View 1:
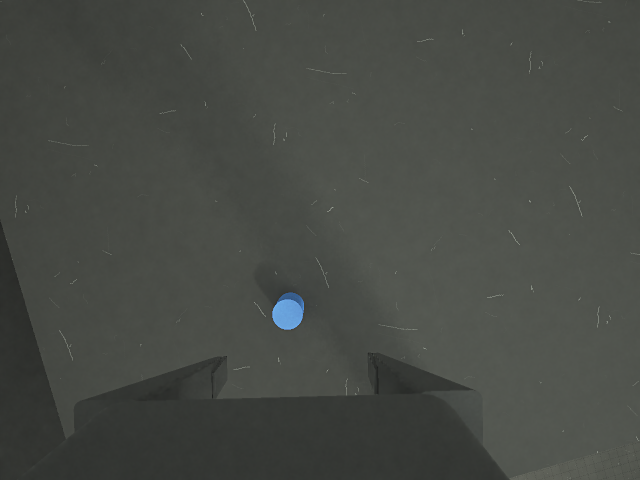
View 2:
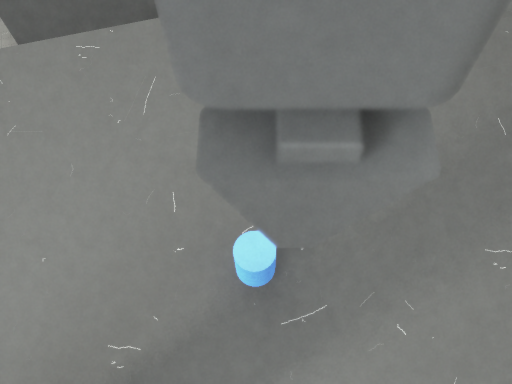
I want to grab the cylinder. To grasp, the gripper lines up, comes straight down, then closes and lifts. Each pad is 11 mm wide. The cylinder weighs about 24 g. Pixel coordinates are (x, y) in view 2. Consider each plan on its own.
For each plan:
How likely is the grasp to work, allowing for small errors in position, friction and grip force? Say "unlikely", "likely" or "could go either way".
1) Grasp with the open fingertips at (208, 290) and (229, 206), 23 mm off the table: unlikely
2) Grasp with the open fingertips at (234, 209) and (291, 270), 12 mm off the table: could go either way
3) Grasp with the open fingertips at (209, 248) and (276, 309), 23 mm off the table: unlikely
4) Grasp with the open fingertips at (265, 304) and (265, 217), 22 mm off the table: likely
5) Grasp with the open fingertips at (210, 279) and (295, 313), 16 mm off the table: unlikely
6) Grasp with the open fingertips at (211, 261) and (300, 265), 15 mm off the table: likely
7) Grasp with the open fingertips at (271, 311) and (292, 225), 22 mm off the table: unlikely
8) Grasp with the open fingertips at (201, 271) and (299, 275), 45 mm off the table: unlikely
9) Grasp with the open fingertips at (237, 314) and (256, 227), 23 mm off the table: likely
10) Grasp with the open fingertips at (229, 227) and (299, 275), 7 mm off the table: likely
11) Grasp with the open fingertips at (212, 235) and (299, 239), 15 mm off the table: unlikely
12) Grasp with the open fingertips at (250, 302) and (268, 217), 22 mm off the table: likely
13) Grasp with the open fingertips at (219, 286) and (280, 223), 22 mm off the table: likely
